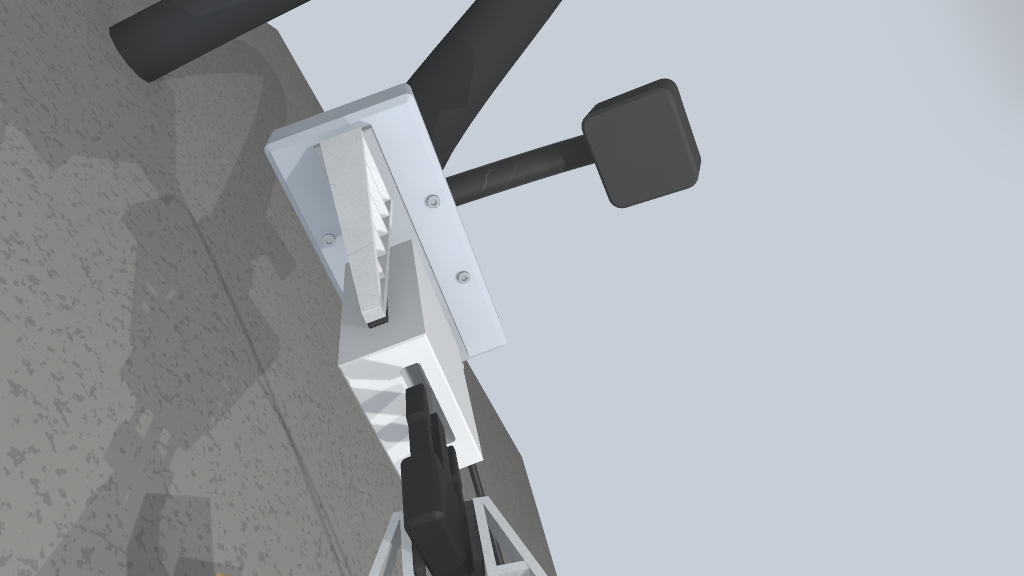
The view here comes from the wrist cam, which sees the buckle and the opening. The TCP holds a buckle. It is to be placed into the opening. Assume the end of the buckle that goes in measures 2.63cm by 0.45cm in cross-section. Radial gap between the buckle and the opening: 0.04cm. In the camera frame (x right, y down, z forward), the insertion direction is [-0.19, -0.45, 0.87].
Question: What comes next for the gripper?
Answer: It's lined up and straight, so guide it straight in.
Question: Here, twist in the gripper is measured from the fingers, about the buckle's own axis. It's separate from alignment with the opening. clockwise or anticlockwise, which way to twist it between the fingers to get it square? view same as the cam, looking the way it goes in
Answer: clockwise
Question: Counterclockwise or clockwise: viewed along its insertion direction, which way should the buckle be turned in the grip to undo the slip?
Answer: It should be turned clockwise in the grip.
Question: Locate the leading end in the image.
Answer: [431, 421]
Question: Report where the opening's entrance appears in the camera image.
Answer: [428, 406]
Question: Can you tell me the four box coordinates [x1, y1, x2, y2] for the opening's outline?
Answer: [398, 361, 456, 447]
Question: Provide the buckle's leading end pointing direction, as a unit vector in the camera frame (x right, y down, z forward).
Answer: [-0.18, -0.46, 0.87]
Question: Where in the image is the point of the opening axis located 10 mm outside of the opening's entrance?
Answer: [432, 431]
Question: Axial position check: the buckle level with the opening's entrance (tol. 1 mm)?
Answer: no
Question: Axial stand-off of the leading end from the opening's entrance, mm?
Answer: 6 mm
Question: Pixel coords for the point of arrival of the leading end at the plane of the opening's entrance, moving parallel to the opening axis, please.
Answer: [429, 407]
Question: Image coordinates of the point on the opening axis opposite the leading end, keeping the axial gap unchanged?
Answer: [430, 420]
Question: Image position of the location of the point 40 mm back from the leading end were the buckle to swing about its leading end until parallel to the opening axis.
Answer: [448, 550]
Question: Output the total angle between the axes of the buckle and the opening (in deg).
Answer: 0°
